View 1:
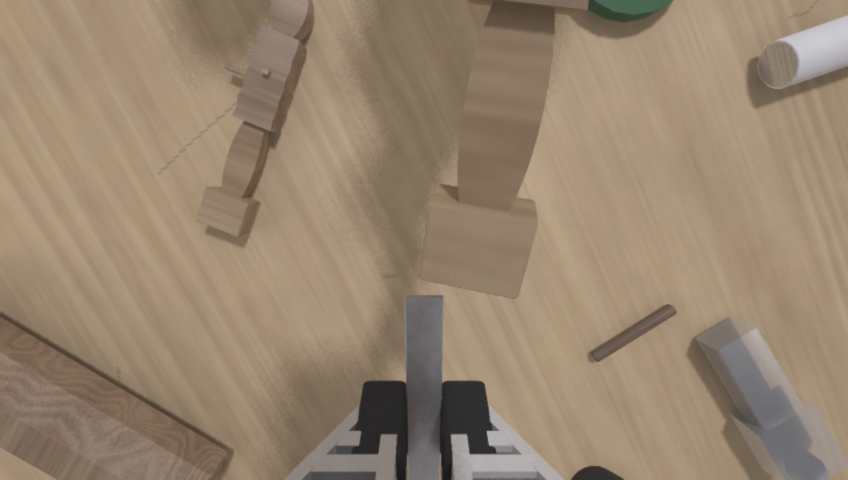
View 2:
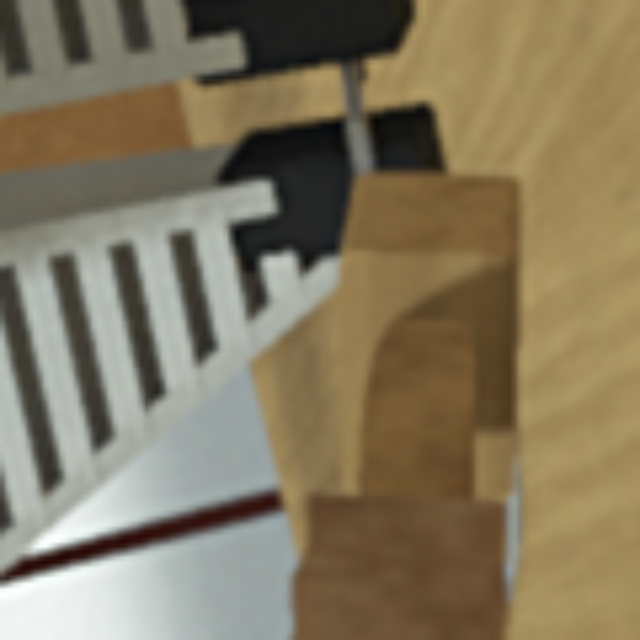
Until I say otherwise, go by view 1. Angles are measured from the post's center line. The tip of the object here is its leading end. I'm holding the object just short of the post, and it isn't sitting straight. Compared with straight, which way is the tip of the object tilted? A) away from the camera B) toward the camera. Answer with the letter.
A
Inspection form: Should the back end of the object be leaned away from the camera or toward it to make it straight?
The back end should be leaned 7° away from the camera.
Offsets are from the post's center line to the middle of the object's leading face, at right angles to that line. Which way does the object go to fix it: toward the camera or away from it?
Toward the camera, 3.3 mm.
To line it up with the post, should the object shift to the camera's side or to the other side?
the camera's side
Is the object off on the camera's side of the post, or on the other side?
the other side
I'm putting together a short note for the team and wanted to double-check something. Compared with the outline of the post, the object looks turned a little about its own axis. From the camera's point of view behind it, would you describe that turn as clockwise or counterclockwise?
Clockwise
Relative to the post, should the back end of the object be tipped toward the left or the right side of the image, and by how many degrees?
Toward the left side, 7 degrees
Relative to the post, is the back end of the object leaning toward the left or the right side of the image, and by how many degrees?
Toward the right side, 7 degrees
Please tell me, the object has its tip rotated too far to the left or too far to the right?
Too far to the left.
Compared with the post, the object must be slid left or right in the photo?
Left
